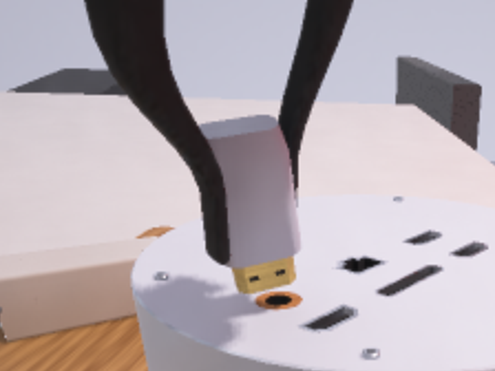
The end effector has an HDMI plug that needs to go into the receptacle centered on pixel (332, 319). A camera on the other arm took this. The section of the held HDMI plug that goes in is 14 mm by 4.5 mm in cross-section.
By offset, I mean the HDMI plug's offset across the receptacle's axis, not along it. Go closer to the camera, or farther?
Closer.

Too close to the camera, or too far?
Too far.

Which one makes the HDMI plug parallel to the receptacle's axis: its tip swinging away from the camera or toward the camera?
toward

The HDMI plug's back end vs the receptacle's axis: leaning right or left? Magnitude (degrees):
left, 4°

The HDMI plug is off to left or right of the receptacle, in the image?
Left

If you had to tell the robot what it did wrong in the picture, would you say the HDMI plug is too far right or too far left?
I'd say it's too far left.

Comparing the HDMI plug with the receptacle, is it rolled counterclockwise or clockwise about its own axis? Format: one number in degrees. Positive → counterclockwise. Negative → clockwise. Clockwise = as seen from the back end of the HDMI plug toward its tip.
-31
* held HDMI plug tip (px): (267, 284)
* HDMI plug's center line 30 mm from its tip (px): (245, 168)
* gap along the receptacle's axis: 7 mm
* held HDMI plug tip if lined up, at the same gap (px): (331, 293)
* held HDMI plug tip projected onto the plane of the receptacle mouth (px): (269, 310)
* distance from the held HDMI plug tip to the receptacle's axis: 16 mm
